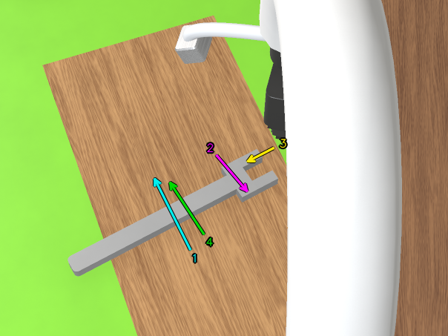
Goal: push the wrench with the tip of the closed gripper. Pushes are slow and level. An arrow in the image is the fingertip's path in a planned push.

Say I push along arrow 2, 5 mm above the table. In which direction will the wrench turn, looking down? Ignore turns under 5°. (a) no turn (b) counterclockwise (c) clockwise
c
